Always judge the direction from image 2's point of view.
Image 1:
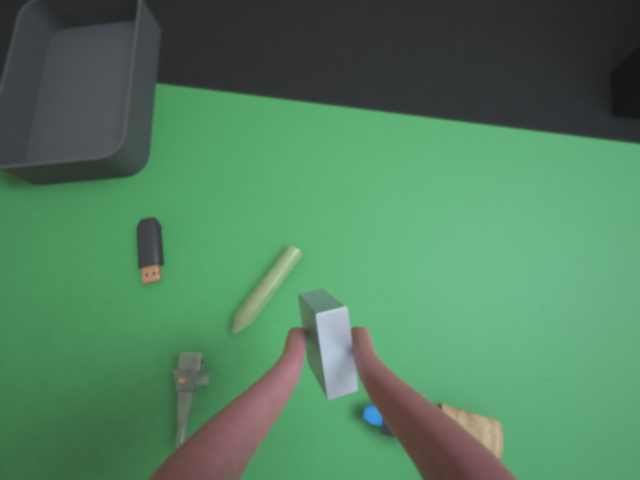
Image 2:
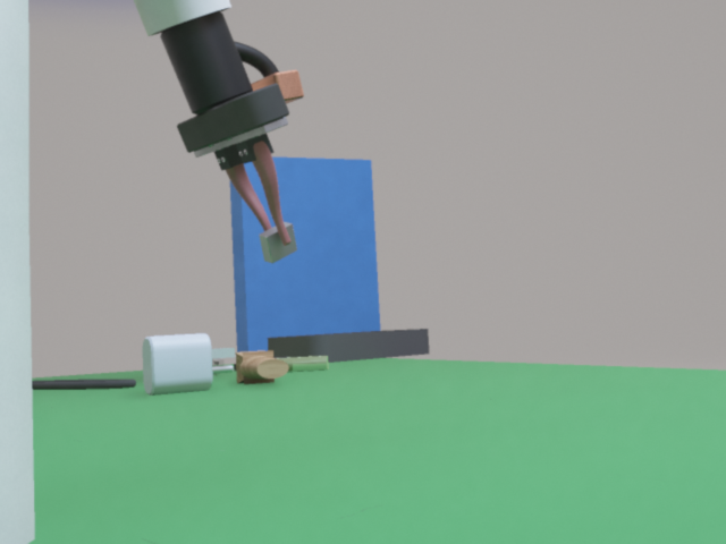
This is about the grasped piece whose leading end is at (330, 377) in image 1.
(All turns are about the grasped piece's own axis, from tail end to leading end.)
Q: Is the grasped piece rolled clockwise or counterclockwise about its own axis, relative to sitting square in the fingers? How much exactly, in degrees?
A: 18 deg clockwise
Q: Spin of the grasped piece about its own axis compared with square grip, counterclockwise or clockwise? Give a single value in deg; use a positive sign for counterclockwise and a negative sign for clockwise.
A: -18
